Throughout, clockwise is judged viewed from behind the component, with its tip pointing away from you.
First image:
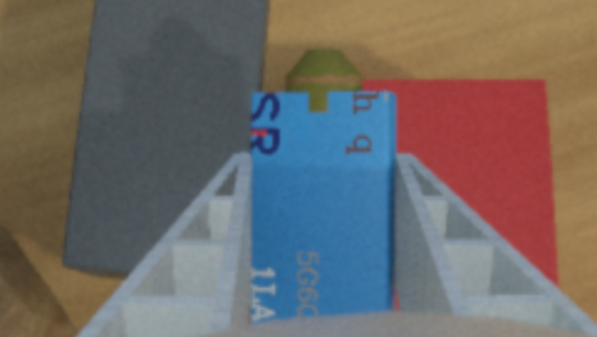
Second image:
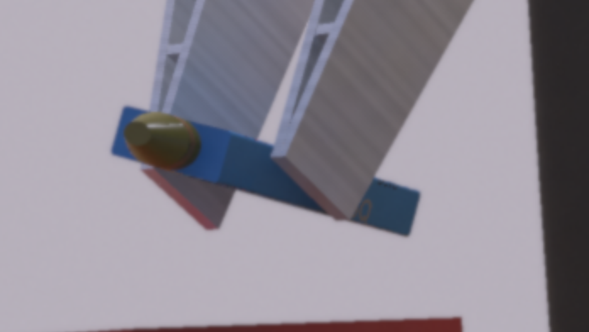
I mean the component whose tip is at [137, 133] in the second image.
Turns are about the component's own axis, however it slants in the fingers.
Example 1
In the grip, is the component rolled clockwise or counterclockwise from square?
counterclockwise
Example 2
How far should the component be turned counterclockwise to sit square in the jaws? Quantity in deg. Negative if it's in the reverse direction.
-15.1
